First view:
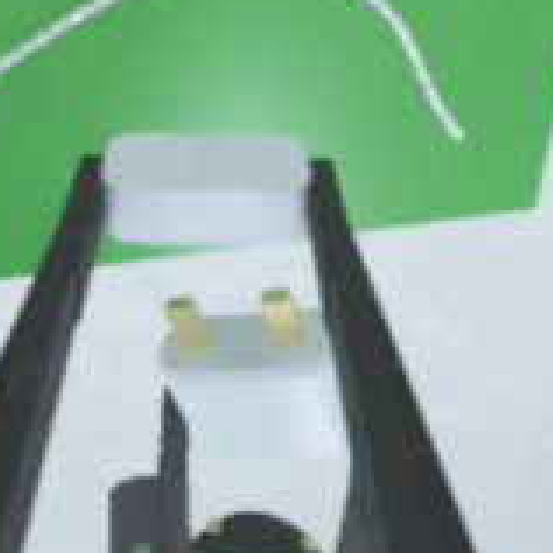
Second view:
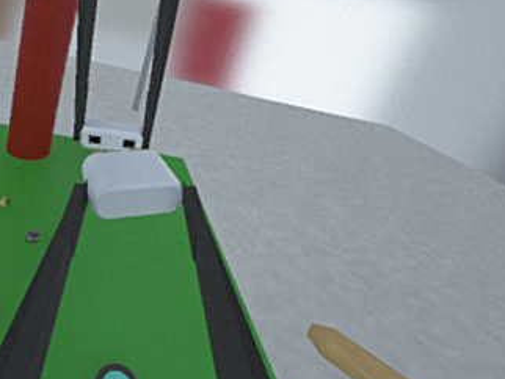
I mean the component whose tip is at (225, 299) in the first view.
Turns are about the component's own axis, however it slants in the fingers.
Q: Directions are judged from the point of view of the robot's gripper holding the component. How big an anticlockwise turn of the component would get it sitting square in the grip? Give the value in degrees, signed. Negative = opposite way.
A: 3

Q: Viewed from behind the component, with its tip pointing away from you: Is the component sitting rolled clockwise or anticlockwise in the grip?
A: clockwise

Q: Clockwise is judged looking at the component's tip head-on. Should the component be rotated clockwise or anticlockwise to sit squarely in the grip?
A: clockwise
